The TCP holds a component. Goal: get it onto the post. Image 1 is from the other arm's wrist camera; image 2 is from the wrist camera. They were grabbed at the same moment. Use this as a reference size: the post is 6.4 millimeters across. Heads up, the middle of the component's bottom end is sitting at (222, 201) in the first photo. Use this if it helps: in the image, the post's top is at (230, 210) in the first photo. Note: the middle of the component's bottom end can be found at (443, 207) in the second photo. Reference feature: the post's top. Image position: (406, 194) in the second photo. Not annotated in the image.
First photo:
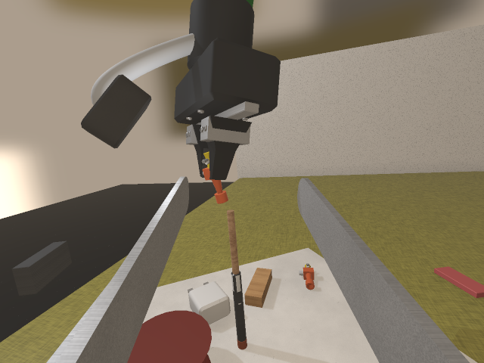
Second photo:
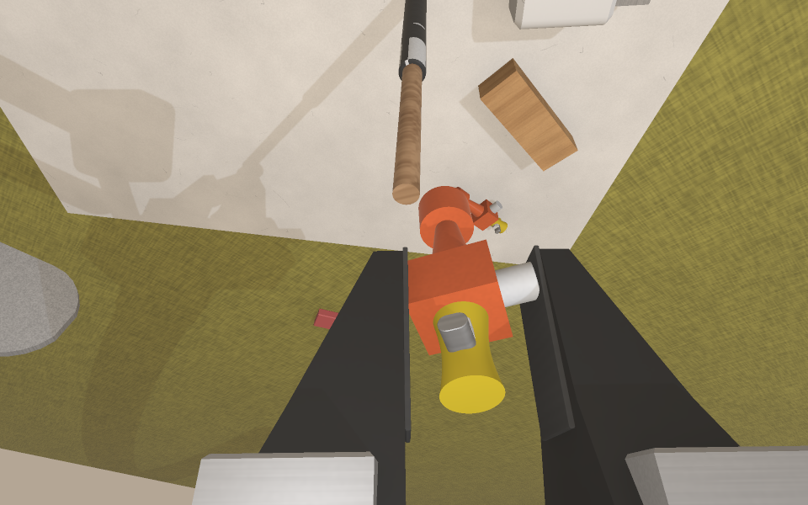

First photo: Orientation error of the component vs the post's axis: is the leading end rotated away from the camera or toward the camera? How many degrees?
Away, 2 deg
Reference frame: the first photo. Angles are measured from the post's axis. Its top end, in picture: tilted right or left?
left
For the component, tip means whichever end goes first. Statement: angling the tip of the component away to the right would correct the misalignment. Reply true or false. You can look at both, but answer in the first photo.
false
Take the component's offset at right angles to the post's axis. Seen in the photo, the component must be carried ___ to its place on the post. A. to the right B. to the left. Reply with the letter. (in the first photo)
A
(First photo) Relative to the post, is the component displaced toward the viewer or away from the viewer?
Away from the viewer
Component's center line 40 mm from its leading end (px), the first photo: (210, 159)
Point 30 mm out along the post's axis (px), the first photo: (227, 177)
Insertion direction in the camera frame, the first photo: [0.08, 0.98, 0.17]
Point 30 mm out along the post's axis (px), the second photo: (400, 300)
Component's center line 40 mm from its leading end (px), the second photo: (466, 356)
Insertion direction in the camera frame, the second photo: [0.04, -0.75, 0.66]
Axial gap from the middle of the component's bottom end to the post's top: 7.3 mm
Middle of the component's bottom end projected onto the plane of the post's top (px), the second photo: (442, 185)
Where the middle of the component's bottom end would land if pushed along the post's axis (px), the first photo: (223, 209)
